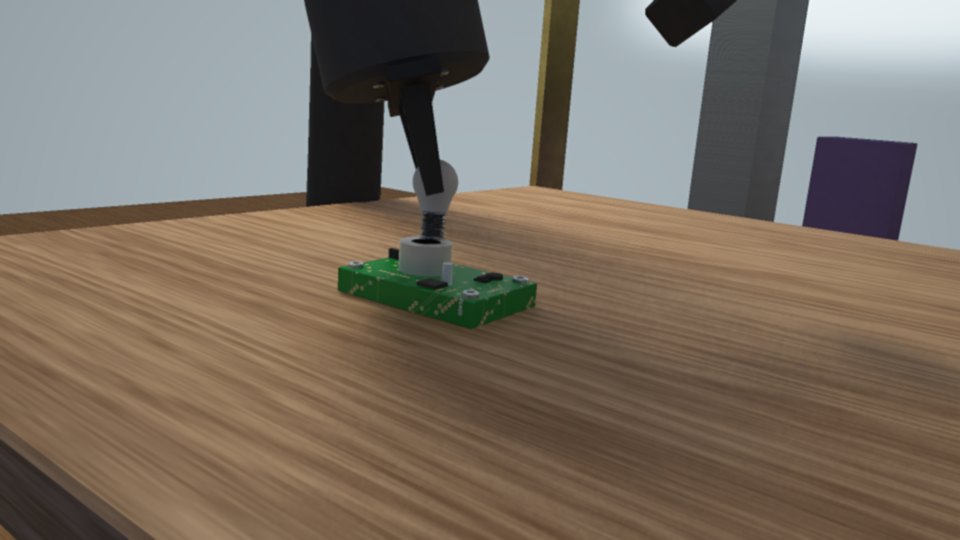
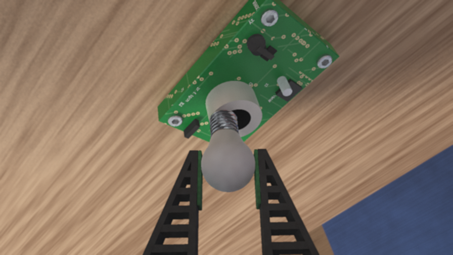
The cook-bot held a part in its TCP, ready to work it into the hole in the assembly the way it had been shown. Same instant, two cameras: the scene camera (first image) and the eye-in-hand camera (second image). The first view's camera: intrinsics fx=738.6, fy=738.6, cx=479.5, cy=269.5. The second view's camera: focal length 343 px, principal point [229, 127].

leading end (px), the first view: [432, 237]
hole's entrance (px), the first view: [426, 241]
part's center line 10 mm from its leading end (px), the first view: [433, 215]
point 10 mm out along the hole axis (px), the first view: [427, 219]
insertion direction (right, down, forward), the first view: [-0.07, 0.97, 0.23]
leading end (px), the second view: [223, 118]
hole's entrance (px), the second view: [236, 120]
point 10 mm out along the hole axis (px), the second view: [241, 136]
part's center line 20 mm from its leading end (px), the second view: [227, 154]
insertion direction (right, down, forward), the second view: [-0.19, -0.71, 0.68]
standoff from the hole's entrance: 1 mm
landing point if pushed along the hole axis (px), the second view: [222, 117]
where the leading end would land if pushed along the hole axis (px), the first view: [432, 239]
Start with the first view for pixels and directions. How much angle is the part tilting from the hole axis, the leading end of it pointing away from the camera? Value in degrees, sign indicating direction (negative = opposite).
-6
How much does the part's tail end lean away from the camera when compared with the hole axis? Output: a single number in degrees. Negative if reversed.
+6
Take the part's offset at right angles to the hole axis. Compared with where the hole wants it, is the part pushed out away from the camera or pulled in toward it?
Pushed out
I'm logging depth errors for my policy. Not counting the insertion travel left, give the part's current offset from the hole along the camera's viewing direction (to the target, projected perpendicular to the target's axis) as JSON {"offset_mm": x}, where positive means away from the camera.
{"offset_mm": 6}
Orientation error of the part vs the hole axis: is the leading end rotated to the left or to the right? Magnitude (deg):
0°
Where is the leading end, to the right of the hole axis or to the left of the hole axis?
right
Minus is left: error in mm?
3 mm
